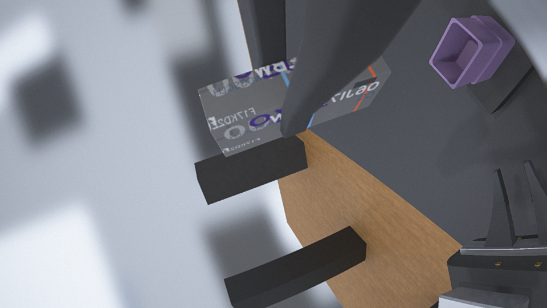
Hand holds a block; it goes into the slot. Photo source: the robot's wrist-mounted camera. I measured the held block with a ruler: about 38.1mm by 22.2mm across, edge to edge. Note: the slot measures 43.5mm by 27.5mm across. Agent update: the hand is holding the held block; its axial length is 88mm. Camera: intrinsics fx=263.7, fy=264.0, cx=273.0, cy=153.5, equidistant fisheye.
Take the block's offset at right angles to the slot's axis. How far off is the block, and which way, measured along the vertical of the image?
1.6 mm toward the bottom
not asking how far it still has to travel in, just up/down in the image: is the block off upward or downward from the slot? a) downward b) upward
a
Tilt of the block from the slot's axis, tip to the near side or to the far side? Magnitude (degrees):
6° to the near side
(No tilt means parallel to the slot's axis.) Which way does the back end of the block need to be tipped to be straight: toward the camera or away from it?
The back end needs to be tipped toward the camera.
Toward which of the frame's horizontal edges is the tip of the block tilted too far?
Toward the top edge
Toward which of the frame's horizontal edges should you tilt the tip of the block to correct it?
Toward the bottom edge
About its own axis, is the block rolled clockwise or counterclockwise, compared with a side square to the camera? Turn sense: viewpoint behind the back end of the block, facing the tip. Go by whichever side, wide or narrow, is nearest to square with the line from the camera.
counterclockwise
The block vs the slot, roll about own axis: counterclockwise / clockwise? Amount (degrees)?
11° clockwise
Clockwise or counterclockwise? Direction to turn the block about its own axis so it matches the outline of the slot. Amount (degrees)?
11° counterclockwise
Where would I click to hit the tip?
[369, 75]
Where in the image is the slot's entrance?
[454, 54]
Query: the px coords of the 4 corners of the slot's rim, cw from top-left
[453, 20], [480, 44], [452, 86], [430, 62]
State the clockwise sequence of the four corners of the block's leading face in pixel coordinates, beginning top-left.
[369, 37], [392, 72], [368, 107], [351, 77]
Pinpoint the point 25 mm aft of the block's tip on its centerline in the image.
[329, 86]
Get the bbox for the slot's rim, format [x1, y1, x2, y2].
[430, 20, 480, 86]
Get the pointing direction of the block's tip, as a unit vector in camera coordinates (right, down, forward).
[0.93, -0.34, 0.10]
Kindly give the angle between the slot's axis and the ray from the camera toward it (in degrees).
34
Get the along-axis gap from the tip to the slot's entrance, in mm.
89.2
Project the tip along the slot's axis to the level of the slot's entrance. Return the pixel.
[455, 56]
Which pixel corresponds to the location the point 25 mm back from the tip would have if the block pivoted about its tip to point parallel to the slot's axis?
[331, 84]
